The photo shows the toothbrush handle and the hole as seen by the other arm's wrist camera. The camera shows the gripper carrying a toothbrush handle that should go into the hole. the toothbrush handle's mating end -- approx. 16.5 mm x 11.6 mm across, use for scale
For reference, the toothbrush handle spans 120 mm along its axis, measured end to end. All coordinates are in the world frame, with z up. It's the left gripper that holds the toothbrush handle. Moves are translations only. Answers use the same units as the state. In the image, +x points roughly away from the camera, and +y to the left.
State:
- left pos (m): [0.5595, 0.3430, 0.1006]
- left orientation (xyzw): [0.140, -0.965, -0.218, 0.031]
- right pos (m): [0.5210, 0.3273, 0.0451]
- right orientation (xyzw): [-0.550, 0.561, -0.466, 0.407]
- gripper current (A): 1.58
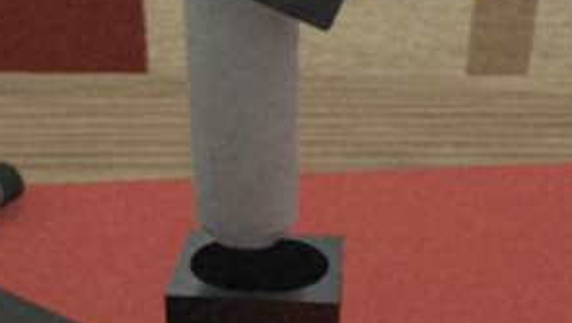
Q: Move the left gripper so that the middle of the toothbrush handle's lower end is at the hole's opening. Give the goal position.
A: [0.5590, 0.3409, 0.0961]

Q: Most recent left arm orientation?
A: [0.140, -0.965, -0.218, 0.031]
